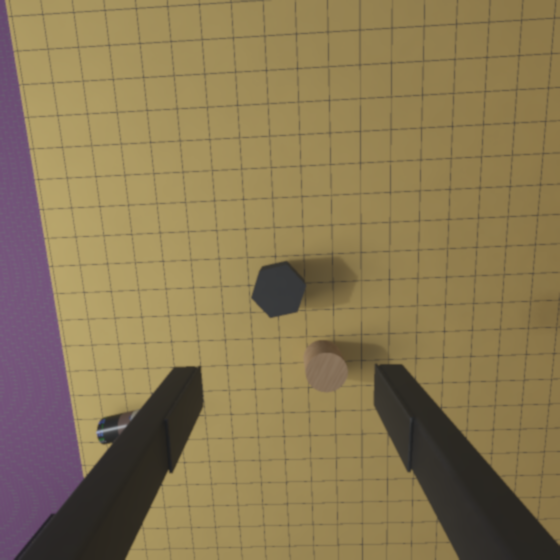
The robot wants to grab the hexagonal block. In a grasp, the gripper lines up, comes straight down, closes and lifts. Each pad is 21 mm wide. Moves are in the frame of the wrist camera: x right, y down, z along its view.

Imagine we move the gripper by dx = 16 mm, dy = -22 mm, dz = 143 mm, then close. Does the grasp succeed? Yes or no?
No

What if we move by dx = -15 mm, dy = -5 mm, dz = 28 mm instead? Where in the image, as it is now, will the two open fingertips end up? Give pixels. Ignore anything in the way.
(188, 361) and (331, 359)

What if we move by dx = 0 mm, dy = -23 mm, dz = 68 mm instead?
(226, 319) and (344, 317)

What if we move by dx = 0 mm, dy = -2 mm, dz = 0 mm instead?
(202, 380) and (373, 378)

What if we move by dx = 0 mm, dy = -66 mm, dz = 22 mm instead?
(211, 252) and (360, 249)
